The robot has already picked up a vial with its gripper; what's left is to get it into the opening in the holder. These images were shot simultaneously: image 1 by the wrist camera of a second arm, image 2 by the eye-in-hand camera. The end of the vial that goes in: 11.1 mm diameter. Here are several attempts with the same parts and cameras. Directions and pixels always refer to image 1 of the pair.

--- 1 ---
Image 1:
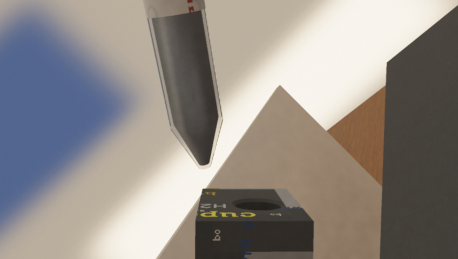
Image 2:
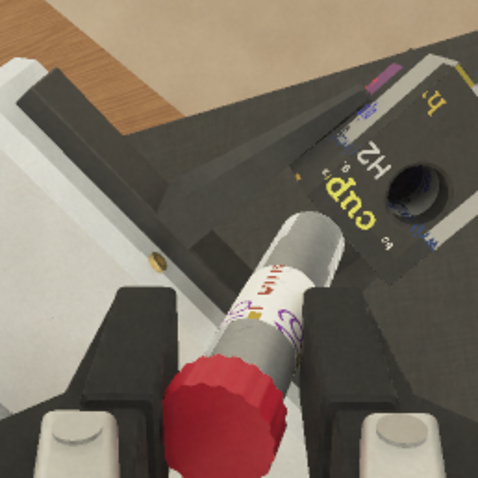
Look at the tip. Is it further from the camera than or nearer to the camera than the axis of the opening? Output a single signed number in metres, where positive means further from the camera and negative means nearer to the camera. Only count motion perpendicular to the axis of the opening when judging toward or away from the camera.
-0.017

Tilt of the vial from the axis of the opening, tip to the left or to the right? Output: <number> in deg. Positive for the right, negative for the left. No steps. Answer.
8.5

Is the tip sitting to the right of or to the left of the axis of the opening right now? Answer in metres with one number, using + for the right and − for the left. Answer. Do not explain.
-0.012

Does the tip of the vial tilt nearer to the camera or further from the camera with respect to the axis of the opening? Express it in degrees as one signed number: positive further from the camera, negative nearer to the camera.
18.1

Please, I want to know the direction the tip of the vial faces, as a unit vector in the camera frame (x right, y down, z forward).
[0.15, 0.92, 0.35]

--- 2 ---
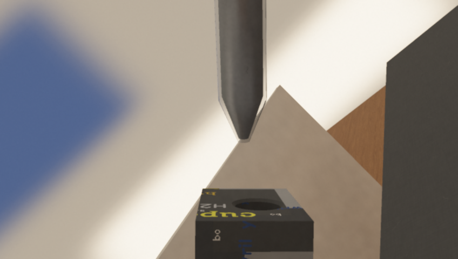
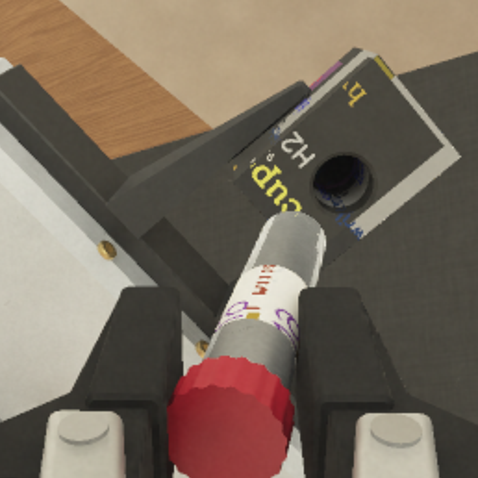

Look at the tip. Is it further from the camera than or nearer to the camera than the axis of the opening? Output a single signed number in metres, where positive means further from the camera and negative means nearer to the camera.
-0.009

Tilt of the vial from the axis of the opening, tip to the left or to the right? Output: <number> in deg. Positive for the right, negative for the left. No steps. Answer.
1.5

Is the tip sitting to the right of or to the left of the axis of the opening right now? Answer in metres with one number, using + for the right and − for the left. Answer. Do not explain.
-0.004

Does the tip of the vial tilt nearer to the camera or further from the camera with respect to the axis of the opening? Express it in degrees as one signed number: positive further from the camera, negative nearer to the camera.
12.7

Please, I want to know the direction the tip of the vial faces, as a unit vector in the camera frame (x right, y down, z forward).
[0.03, 0.96, 0.27]
